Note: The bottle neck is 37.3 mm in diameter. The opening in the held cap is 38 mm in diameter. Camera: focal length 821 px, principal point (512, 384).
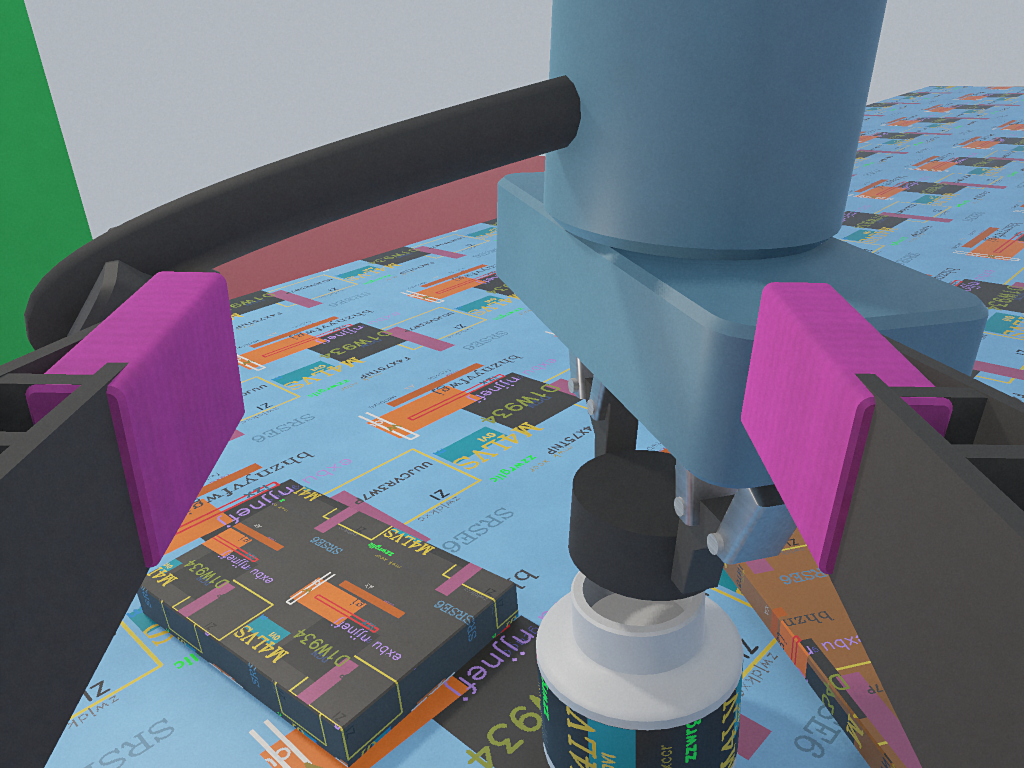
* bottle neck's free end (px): (637, 588)
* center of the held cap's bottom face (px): (644, 550)
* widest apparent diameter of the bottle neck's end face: 129 px
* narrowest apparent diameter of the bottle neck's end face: 82 px
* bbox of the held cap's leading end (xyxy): [568, 508, 723, 601]
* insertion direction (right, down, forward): [0.07, 0.91, 0.41]
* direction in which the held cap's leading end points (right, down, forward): [-0.03, 0.91, 0.42]

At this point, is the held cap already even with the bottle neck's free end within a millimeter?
no
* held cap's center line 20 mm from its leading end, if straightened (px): (644, 489)
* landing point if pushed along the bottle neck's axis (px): (645, 581)

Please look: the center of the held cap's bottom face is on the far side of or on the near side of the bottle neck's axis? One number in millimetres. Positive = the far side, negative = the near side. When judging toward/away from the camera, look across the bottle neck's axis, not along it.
+3.4

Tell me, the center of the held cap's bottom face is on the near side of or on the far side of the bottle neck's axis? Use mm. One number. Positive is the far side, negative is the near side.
+3.4
